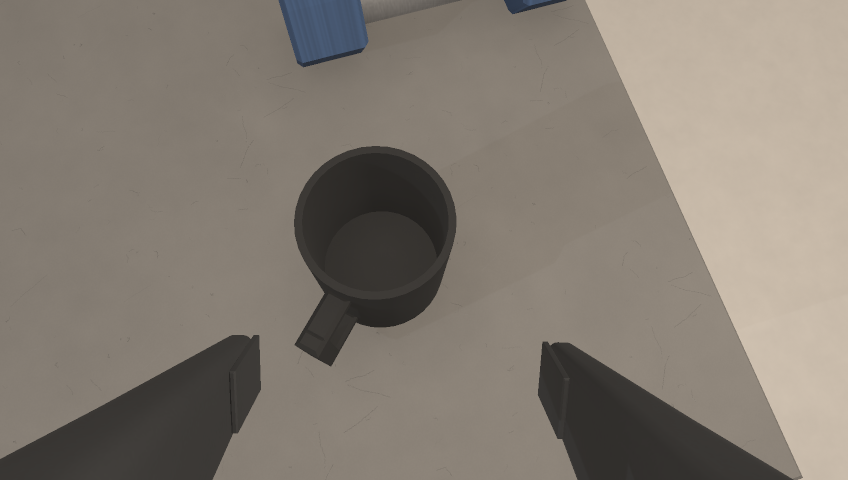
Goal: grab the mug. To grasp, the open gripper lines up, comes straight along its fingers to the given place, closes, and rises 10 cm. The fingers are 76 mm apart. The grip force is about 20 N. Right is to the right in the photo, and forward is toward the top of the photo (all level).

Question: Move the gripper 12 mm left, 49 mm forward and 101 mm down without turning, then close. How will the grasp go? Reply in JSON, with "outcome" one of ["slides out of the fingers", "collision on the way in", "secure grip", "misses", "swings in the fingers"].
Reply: {"outcome": "secure grip"}
